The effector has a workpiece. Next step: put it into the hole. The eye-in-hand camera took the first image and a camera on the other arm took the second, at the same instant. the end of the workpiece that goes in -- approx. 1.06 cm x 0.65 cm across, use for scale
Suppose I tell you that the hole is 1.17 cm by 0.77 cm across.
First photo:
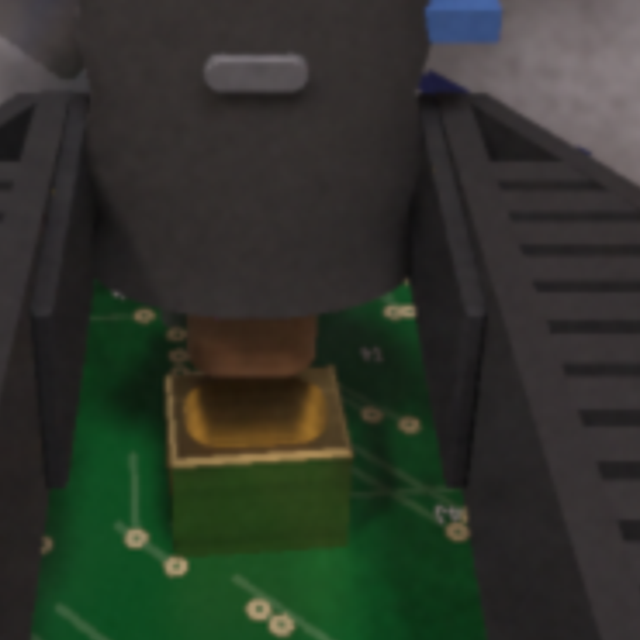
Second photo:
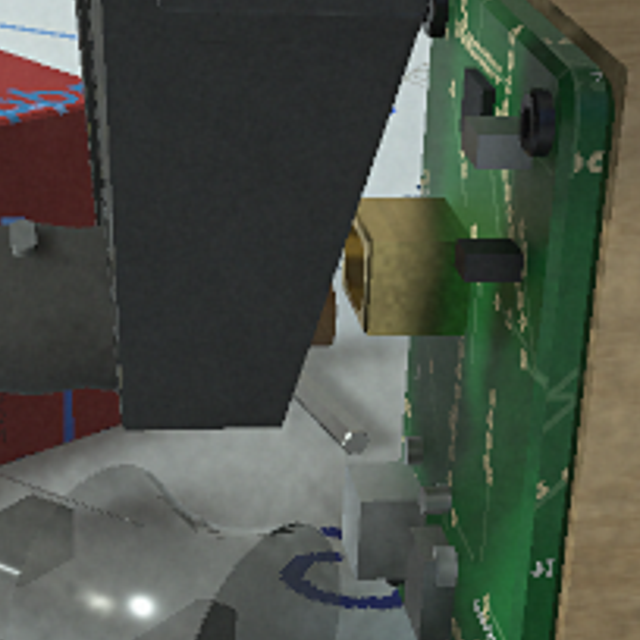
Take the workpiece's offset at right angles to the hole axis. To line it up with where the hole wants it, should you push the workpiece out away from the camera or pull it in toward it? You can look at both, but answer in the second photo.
Pull in

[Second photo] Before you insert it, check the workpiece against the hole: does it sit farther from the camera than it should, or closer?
Farther

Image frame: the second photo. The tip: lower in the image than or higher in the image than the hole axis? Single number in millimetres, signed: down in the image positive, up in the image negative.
4.1

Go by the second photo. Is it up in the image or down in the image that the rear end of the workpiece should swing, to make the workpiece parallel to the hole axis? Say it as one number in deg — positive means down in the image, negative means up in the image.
0

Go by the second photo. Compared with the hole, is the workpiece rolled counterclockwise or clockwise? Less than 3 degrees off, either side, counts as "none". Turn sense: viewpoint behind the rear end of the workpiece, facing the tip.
clockwise
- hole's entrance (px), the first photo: (256, 411)
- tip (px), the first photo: (251, 351)
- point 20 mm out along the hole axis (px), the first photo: (258, 212)
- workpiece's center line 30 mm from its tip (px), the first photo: (254, 37)
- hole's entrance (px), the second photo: (354, 265)
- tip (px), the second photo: (328, 304)
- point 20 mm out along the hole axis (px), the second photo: (162, 265)
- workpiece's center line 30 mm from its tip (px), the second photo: (38, 307)
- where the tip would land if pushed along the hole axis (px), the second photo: (352, 304)
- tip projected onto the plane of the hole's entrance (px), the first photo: (250, 374)
